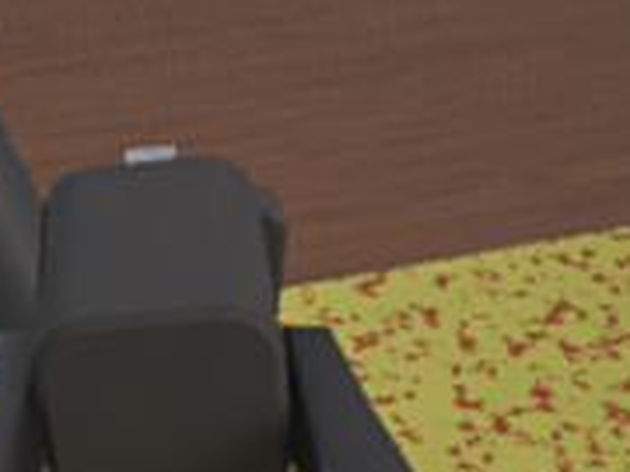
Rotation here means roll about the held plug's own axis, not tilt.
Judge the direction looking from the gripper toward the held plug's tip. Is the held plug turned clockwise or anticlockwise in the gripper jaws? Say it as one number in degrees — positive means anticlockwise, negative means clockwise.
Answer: +5
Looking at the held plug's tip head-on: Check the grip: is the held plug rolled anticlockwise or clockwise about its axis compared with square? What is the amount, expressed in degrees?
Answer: 5° clockwise
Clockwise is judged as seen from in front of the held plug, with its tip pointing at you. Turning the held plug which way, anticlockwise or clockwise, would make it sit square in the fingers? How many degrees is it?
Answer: 5° anticlockwise
